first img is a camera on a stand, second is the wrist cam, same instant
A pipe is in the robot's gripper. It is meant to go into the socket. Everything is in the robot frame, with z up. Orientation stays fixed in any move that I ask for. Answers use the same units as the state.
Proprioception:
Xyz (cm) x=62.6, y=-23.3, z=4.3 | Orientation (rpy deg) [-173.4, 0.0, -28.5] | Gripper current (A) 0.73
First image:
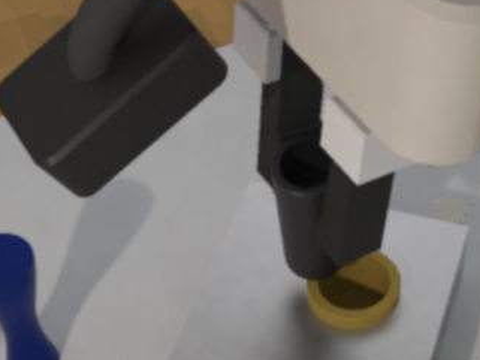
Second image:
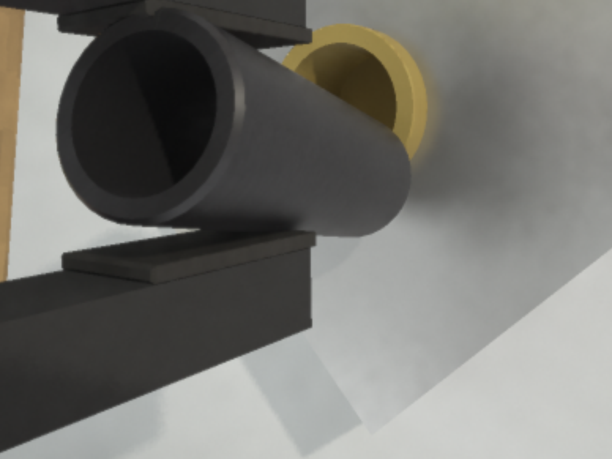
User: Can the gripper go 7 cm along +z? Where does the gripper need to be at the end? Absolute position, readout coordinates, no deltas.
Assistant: x=62.6, y=-23.3, z=11.3
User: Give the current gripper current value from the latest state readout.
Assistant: 0.73 A
